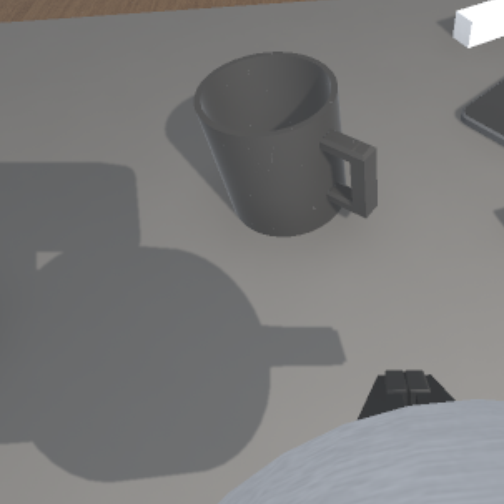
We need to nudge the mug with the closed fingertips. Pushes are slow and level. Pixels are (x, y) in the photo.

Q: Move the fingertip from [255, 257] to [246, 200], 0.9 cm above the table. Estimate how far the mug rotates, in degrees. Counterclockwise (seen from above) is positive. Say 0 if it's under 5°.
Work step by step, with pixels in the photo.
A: In the photo, it goes mostly up.
The center of mass is at [289, 158]. Projected to the push's height, it's at [295, 186].
The push's line passes left of the center of mass.
Pushing up, left of the center of mass, turns it clockwise.
Answer: -27
